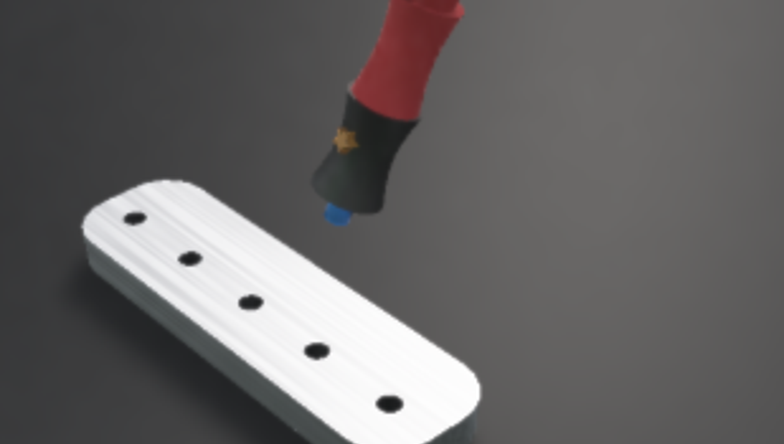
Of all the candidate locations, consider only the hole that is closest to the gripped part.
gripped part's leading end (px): [335, 219]
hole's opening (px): [317, 350]
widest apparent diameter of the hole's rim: 27 px
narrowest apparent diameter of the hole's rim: 18 px
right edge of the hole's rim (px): [330, 350]
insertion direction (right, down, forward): [0.05, 0.72, 0.69]
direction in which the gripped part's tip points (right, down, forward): [-0.31, 0.73, 0.61]
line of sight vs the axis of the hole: 50°
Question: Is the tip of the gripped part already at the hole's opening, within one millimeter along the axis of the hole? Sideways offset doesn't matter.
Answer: no
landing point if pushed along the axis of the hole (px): [336, 349]
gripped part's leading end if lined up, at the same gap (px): [314, 220]
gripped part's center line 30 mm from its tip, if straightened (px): [334, 46]
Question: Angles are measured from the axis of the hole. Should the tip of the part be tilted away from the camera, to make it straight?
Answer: Yes
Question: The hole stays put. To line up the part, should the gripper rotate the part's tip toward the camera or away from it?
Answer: Rotate the tip 5° away from the camera.
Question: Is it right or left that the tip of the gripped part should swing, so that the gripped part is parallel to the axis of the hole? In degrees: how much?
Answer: right, 21°
